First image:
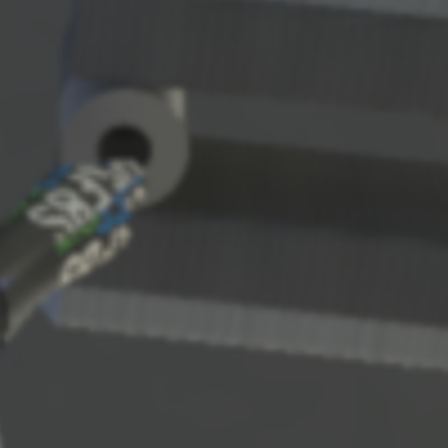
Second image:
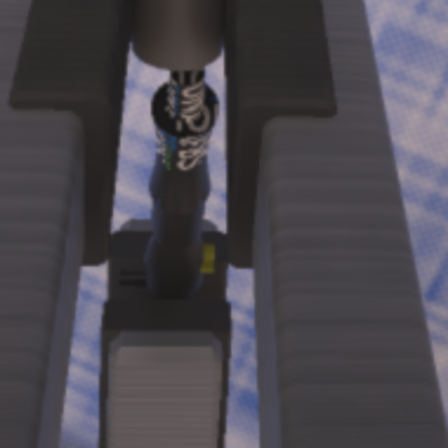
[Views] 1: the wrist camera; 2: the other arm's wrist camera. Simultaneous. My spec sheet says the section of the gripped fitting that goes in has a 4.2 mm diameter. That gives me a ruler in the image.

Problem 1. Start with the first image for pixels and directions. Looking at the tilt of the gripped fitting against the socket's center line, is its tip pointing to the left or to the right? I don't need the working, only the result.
right
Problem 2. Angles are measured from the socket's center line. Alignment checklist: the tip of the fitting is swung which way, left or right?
right
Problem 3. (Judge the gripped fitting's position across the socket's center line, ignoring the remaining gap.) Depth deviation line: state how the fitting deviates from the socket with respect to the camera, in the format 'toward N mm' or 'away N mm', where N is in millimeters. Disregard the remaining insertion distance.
away 1 mm
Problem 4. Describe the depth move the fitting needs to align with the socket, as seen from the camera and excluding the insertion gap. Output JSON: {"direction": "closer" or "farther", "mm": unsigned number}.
{"direction": "closer", "mm": 1}
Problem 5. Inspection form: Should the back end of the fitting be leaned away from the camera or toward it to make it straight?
The back end should be leaned 5° away from the camera.
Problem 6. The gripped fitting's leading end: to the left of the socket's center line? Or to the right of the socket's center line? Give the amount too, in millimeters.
0 mm
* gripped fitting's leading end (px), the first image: (123, 181)
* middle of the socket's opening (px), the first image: (124, 150)
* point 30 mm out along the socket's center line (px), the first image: (133, 308)
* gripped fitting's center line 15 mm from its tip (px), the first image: (45, 241)
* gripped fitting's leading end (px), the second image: (187, 70)
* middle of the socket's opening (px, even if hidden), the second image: (177, 44)
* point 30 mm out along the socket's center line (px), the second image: (168, 246)
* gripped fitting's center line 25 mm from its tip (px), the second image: (181, 168)
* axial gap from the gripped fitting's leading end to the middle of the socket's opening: 3 mm
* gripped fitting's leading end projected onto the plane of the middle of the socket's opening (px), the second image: (188, 45)
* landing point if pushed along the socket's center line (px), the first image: (122, 165)
